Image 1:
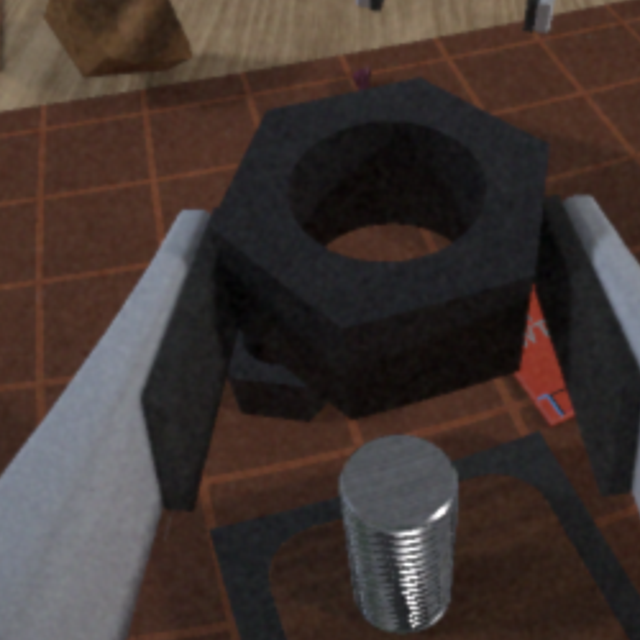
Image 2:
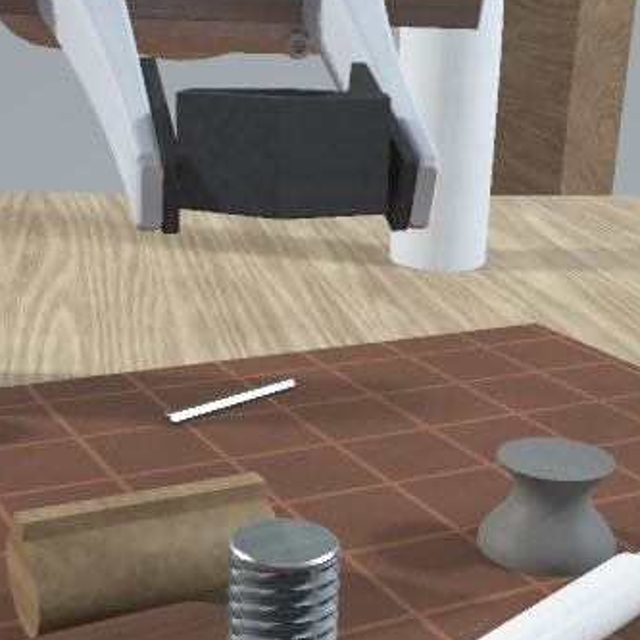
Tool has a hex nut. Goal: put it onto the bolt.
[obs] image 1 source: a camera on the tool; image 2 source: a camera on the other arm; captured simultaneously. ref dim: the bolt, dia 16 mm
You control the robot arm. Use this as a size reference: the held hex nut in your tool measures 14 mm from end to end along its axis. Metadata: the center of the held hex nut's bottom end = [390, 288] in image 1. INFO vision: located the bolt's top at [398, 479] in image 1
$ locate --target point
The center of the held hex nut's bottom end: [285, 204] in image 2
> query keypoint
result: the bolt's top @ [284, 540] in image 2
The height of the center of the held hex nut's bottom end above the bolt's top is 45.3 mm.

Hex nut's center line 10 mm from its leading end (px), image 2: [285, 123]
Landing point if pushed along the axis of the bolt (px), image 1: [398, 513]

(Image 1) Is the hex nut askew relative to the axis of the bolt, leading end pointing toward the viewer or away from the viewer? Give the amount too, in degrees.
Away, 3 deg

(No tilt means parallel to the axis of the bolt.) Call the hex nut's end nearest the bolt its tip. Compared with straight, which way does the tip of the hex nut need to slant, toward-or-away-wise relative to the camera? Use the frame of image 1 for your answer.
Toward the camera
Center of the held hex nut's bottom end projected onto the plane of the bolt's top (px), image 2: [278, 524]

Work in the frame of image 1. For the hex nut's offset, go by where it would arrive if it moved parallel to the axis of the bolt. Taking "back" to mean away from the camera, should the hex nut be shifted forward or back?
back

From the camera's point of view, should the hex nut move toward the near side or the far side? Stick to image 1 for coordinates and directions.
Toward the far side.
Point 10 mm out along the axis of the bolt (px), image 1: [397, 440]

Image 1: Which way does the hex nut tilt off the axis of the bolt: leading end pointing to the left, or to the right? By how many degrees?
0 deg
